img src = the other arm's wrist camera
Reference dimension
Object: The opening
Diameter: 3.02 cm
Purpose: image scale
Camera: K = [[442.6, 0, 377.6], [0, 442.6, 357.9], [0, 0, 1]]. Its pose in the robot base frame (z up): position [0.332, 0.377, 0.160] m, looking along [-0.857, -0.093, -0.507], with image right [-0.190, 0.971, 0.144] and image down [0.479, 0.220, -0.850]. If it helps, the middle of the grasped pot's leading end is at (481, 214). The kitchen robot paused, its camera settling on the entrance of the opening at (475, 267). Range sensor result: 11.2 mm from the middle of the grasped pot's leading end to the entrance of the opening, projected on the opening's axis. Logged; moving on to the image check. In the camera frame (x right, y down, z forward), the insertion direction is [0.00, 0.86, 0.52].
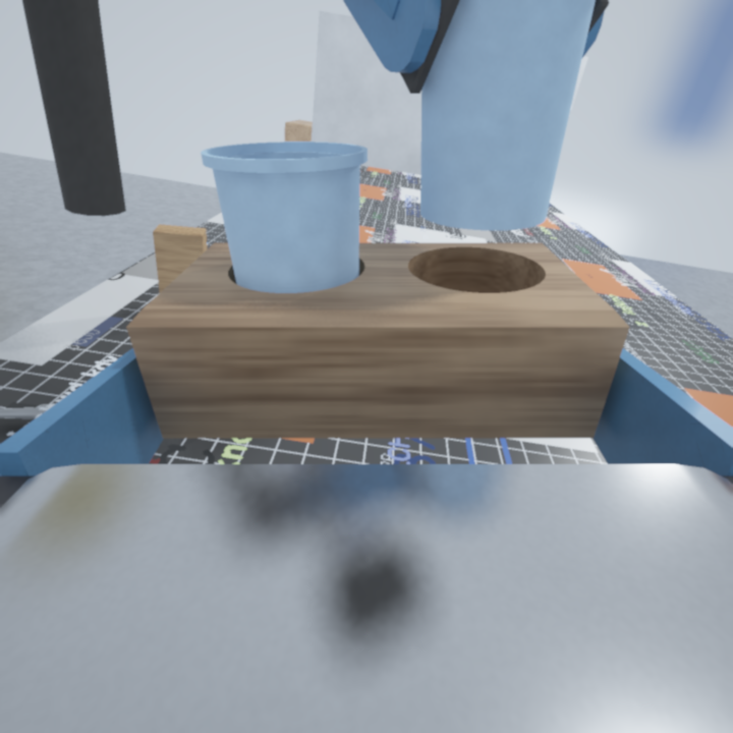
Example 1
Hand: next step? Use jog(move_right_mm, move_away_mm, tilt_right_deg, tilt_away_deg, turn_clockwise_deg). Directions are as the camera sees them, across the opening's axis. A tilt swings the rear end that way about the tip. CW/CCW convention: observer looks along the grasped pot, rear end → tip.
jog(0.0, -1.7, 0, 0, 0)

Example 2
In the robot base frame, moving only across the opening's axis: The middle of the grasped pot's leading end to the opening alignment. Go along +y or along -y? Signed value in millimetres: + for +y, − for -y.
0

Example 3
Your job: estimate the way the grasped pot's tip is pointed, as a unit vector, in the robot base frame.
[-0.03, 0.14, -0.99]

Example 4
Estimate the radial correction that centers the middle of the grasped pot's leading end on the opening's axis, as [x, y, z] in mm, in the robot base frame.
[1.7, -0.1, -0.1]

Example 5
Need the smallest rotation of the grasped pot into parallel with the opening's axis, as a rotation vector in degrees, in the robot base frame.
[0, 0, 0]

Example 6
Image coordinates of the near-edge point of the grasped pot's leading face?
(479, 230)

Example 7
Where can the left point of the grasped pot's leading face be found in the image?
(421, 211)

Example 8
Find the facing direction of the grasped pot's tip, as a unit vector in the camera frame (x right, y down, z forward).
[0.00, 0.86, 0.52]

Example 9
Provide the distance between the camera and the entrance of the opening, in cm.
10.4 cm

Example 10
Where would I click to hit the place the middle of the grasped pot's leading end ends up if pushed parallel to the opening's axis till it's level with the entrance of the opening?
(475, 264)

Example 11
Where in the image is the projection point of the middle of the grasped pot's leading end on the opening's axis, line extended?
(481, 216)
